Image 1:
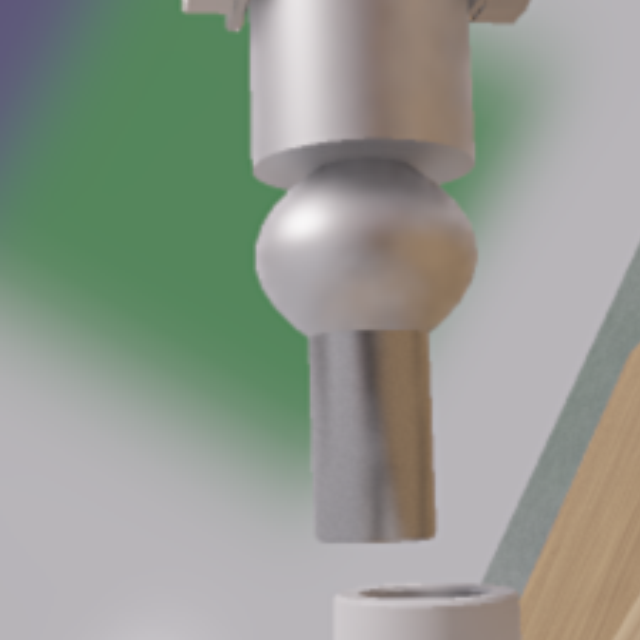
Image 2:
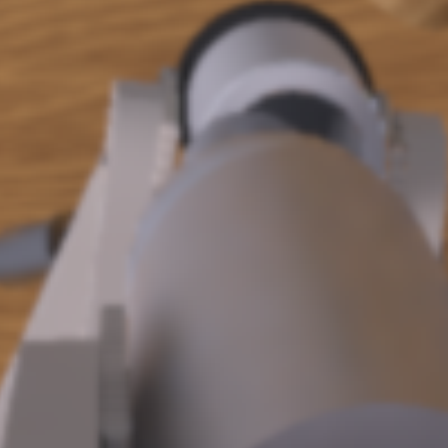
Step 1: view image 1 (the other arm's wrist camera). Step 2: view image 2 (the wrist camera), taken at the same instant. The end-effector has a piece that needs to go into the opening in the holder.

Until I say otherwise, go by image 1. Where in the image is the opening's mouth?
[425, 591]

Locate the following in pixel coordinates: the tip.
[375, 539]

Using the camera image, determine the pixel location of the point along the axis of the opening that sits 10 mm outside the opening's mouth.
[421, 488]

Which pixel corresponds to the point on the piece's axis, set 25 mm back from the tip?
[367, 286]

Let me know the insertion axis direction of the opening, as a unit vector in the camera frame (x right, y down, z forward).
[0.03, 0.99, -0.14]

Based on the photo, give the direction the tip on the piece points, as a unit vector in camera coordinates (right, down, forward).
[0.03, 0.99, -0.13]

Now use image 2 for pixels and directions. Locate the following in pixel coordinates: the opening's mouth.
[294, 157]

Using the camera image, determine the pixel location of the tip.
[246, 174]

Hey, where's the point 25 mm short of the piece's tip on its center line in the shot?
[270, 264]

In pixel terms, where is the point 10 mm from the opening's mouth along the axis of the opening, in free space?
[305, 186]

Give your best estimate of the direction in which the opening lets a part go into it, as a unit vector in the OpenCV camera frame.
[-0.03, -0.08, 1.00]

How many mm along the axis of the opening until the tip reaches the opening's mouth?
5 mm

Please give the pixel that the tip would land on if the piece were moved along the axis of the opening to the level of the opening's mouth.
[242, 159]

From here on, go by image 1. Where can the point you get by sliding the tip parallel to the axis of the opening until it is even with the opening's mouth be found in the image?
[377, 594]

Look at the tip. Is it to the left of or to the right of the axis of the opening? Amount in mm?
5 mm left
